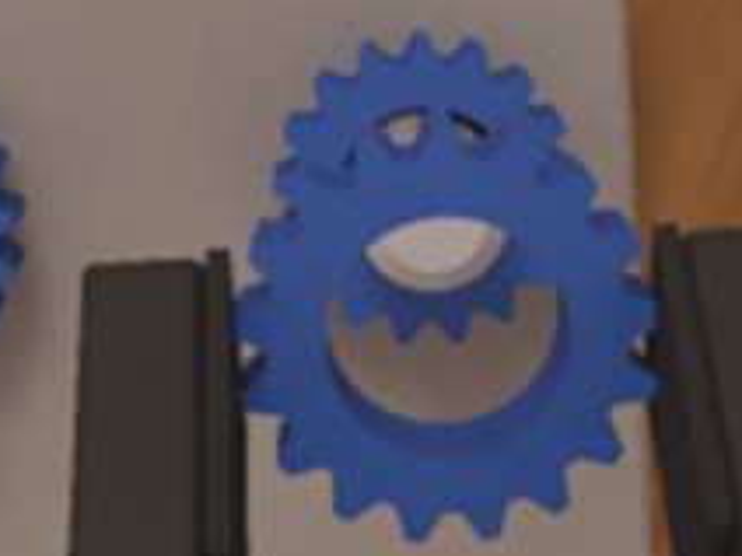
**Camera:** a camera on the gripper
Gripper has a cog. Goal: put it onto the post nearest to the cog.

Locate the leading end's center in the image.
[441, 309]
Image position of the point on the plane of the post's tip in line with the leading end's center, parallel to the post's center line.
[419, 216]
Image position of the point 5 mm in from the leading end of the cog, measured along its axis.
[445, 325]
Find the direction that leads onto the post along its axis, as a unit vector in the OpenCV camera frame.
[-0.06, -0.25, 0.97]
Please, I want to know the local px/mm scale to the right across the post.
11.6
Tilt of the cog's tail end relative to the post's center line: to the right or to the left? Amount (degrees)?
0°
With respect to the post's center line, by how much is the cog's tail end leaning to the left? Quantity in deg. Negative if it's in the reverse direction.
0
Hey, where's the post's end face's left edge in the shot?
[380, 220]
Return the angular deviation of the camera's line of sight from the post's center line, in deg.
10
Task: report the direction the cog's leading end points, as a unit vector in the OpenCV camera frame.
[-0.06, -0.24, 0.97]
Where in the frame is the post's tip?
[433, 219]
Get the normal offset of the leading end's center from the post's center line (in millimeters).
1
